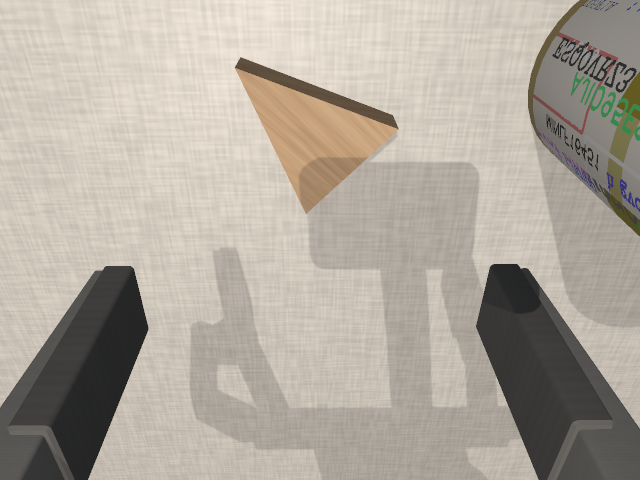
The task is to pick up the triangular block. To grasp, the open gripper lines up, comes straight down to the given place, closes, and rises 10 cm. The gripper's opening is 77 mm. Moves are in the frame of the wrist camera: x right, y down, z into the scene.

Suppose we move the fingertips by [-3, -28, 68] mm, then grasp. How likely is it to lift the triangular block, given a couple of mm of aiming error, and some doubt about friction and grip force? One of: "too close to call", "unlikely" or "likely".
too close to call
